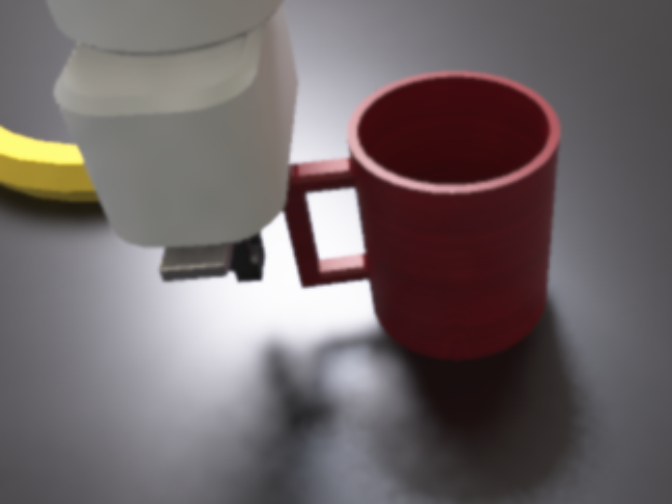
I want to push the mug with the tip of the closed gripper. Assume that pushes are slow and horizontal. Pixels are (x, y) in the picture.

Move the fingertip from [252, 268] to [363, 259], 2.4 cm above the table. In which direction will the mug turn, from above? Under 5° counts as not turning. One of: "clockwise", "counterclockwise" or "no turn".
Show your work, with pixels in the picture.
In the picture, it goes mostly right.
The center of mass is at [443, 229]. Projected to the push's height, it's at [444, 254].
The push's line passes through the center of mass.
Pushing right, through the center of mass, slides it with almost no turn.
Answer: no turn
